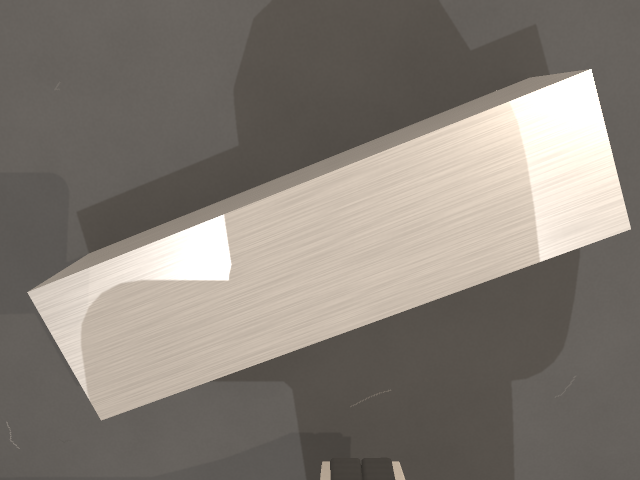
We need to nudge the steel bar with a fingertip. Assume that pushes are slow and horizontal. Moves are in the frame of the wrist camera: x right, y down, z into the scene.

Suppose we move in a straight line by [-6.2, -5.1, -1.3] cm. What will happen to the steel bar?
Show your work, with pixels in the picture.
The push goes from [360, 479] to [117, 298].
In the picture, it goes mostly left.
The center of mass is at [323, 242].
The push's line passes below the center of mass.
Pushing left, below the center of mass, turns it clockwise.
Answer: It slides, and turns clockwise by about 20° (seen from above).
